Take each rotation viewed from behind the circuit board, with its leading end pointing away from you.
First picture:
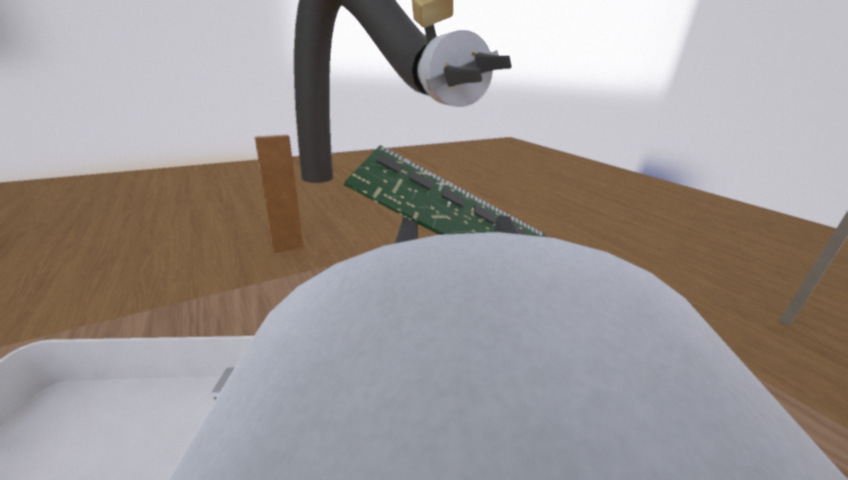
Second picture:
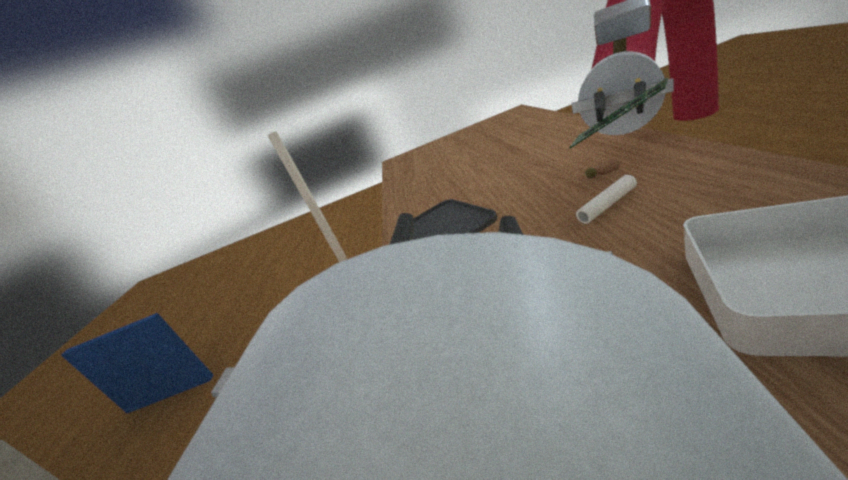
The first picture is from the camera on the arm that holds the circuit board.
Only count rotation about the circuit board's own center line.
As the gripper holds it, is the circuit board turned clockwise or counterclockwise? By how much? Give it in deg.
Clockwise, 26 degrees
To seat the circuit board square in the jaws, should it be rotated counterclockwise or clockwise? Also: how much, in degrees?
Counterclockwise, 26 degrees
